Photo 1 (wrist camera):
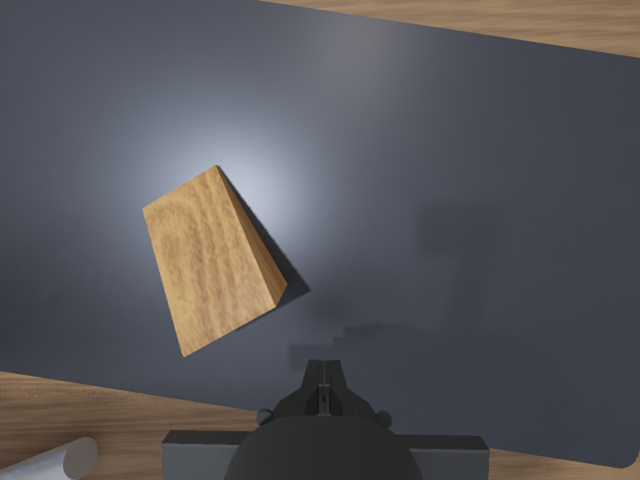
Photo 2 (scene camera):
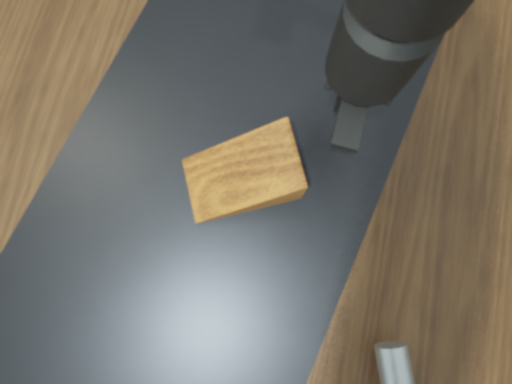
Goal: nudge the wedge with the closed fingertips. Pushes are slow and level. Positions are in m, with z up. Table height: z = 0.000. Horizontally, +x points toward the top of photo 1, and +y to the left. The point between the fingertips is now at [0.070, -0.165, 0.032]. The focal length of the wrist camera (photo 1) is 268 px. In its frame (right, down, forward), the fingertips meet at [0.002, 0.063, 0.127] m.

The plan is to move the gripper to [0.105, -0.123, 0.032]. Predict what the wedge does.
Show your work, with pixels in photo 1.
The push goes from [324, 372] to [234, 300].
In photo 1, it goes mostly left.
The center of mass is at [218, 267]. Projected to the push's height, it's at [202, 276].
The push's line passes through the center of mass.
Pushing left, through the center of mass, slides it with almost no turn.
Answer: It slides along with almost no turn.
